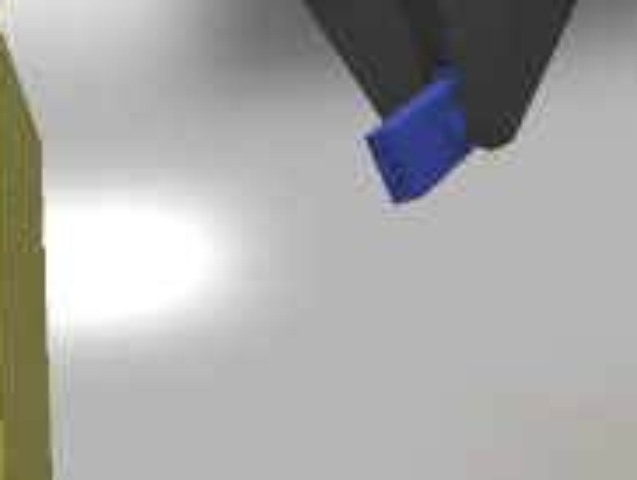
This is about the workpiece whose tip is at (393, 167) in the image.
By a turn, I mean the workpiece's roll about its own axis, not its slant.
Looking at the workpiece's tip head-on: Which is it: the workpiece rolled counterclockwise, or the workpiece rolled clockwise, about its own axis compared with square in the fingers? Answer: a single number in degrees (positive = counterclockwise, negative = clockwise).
-2.4
